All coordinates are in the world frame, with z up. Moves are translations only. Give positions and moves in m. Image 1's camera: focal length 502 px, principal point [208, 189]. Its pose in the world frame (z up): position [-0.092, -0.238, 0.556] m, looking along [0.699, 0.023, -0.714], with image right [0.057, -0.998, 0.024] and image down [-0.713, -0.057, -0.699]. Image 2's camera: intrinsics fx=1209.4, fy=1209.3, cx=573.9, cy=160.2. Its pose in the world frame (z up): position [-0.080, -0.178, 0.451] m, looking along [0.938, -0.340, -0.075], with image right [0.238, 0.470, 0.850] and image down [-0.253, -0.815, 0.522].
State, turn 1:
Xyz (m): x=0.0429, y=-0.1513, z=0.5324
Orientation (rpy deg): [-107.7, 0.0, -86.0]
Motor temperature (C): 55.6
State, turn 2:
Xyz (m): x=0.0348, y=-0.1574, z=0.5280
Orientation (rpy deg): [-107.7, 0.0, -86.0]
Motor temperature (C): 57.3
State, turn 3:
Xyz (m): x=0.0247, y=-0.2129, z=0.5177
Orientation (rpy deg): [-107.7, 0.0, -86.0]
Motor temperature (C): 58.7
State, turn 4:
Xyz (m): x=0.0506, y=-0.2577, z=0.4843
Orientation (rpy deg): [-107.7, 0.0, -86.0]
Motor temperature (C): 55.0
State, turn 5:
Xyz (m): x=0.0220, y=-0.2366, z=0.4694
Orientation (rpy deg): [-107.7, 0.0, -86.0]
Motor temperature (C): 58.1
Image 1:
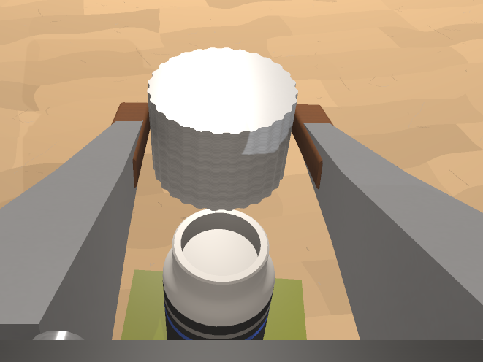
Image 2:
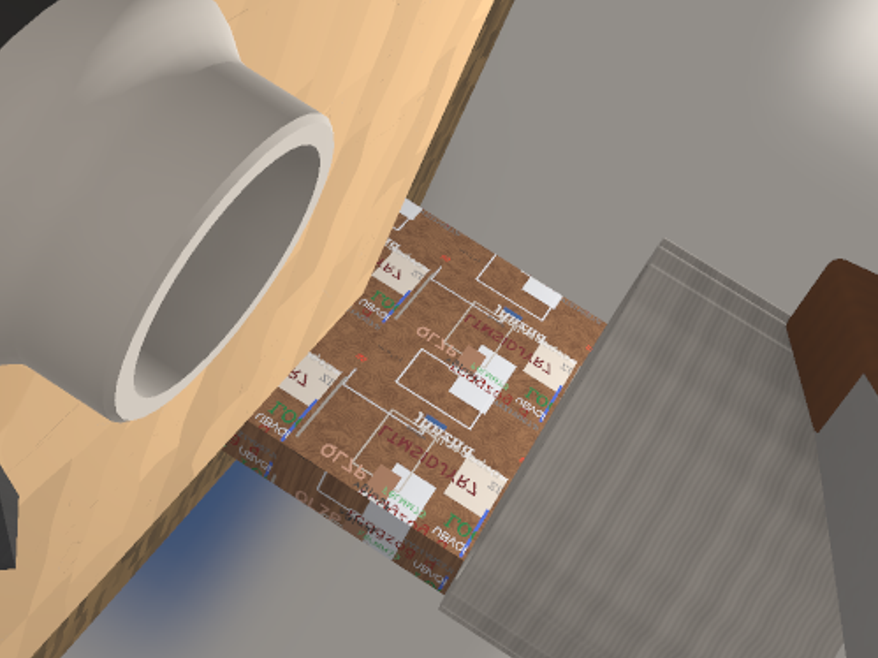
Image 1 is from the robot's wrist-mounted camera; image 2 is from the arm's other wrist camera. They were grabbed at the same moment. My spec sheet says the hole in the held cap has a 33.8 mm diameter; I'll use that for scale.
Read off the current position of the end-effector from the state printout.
x=0.0220, y=-0.2366, z=0.4694
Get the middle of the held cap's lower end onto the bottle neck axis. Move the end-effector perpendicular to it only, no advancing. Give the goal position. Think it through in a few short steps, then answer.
Now at x=0.0220, y=-0.2366, z=0.4694
Move by x=-0.0050, y=-0.0022, z=0.0000
x: 0.0220 - 0.0050 = 0.0170
y: -0.2366 - 0.0022 = -0.2388
z: 0.4694 + 0.0000 = 0.4694
=> x=0.0170, y=-0.2388, z=0.4694
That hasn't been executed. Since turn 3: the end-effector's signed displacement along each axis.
x=-0.0027, y=-0.0237, z=-0.0483
